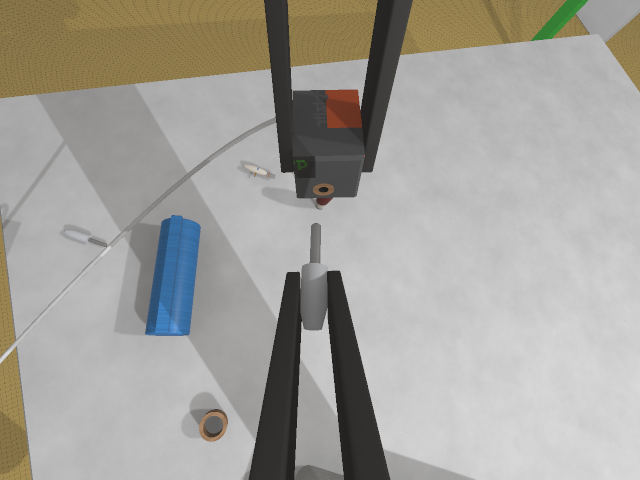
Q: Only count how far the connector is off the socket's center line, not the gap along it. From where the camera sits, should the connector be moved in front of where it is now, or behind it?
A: in front
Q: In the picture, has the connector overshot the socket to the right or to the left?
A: It has overshot to the left.
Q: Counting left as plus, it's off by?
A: 3.5 mm
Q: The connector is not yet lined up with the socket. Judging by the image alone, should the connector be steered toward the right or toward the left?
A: Toward the right
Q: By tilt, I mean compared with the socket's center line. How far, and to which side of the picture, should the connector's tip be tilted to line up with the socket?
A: 3° to the left
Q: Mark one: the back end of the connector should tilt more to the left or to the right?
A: right
